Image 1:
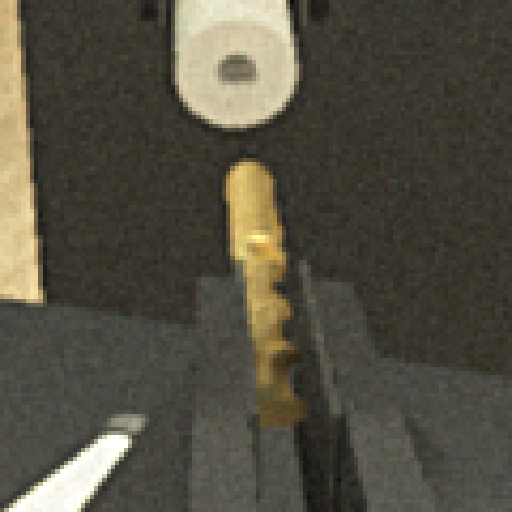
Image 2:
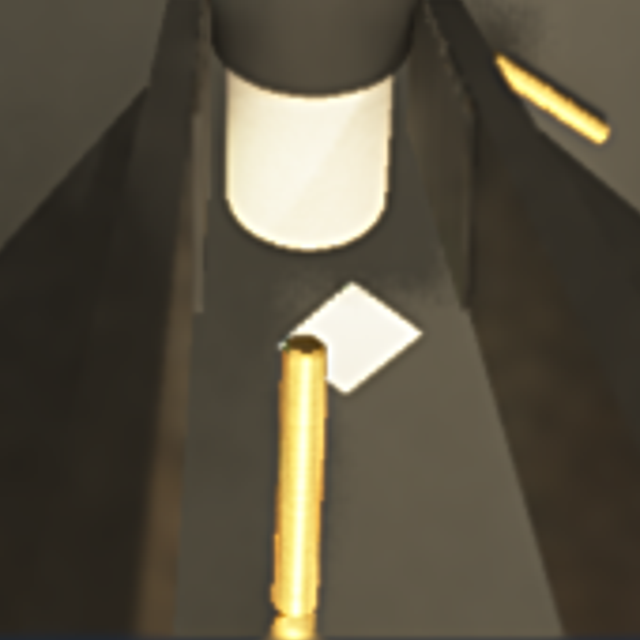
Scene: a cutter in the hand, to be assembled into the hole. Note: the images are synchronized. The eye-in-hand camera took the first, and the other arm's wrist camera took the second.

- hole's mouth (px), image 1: (236, 73)
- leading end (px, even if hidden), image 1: (249, 182)
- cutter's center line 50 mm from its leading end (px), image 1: (265, 316)
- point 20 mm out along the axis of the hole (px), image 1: (243, 152)
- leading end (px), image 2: (305, 343)
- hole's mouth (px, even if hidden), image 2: (306, 188)
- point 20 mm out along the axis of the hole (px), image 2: (301, 329)
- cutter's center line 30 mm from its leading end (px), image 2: (295, 584)
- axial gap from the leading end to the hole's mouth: 24 mm
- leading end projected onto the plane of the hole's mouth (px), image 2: (310, 176)
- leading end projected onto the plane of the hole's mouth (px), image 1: (240, 85)
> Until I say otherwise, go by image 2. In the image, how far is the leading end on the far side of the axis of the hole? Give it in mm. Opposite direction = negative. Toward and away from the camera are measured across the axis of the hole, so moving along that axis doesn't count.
2
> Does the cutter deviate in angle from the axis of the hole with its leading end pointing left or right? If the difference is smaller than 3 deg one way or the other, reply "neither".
neither
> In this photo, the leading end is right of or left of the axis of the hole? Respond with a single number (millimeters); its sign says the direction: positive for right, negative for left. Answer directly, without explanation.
0
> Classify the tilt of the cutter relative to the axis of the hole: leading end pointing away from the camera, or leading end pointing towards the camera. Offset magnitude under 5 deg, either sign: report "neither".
away
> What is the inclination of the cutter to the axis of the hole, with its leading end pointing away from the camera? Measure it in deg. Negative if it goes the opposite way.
17.8
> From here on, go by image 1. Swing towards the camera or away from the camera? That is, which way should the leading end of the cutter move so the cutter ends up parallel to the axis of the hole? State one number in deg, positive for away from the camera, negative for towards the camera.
-17.9
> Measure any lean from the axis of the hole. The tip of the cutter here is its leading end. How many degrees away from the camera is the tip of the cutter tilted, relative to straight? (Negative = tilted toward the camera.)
17.9°
